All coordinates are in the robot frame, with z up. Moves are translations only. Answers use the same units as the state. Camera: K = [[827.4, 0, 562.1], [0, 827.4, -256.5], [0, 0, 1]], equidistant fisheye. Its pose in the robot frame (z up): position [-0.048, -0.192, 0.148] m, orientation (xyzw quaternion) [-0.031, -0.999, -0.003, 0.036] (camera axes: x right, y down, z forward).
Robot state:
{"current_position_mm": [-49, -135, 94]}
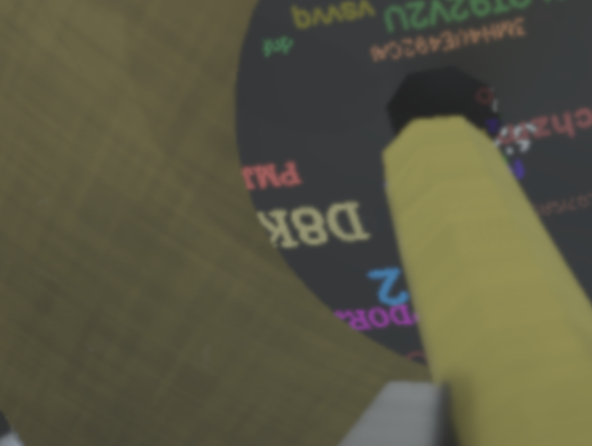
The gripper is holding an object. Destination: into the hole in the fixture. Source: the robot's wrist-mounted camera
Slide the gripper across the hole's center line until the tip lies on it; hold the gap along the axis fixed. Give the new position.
[-49, -136, 94]

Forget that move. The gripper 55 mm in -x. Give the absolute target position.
[-104, -135, 94]
